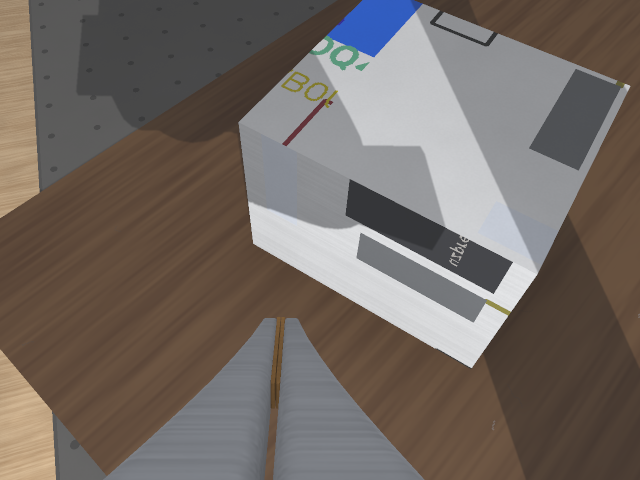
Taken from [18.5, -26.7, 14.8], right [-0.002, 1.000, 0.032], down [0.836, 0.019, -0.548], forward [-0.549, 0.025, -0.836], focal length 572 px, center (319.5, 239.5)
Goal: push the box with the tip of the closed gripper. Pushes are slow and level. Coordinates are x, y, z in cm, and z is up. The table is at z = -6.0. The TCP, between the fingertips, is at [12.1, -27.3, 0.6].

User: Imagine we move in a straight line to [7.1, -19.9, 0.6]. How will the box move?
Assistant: It slides, and turns counterclockwise by about 25° (seen from above).

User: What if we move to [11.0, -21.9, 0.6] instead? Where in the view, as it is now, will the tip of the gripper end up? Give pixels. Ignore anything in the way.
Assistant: [474, 295]

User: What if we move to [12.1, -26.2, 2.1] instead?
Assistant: [322, 303]
